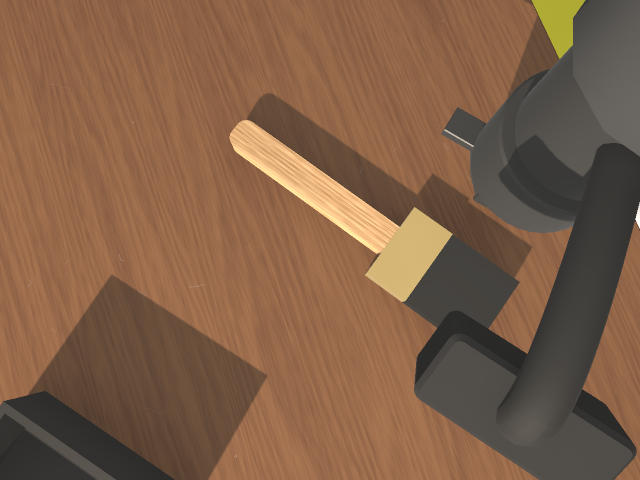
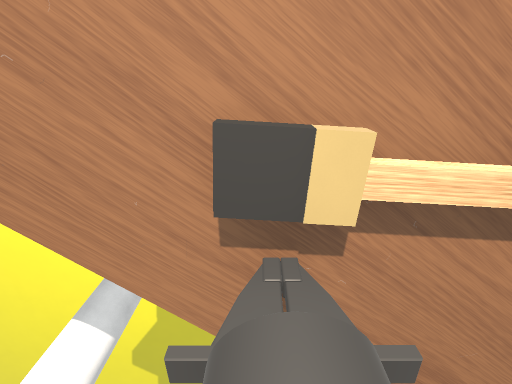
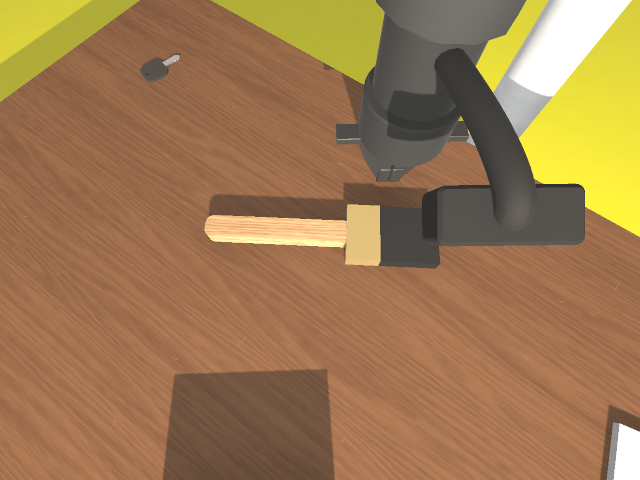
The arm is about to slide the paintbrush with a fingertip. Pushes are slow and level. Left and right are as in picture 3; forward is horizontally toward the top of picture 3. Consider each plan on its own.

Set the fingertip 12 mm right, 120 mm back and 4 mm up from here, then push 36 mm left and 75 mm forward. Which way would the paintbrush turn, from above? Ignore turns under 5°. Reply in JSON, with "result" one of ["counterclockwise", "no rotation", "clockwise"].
{"result": "counterclockwise"}

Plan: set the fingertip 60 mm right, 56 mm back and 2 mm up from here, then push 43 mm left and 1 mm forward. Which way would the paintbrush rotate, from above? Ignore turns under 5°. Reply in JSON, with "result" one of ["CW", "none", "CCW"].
{"result": "none"}

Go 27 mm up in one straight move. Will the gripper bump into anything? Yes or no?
No

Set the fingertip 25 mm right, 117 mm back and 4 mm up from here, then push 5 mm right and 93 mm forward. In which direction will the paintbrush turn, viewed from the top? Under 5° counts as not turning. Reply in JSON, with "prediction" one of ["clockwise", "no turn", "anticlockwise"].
{"prediction": "anticlockwise"}

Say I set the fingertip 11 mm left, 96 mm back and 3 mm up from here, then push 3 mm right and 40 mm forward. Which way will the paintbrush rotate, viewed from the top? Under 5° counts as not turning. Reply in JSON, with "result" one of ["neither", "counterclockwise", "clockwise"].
{"result": "counterclockwise"}

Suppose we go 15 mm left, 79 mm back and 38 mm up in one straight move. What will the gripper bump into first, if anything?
Nothing
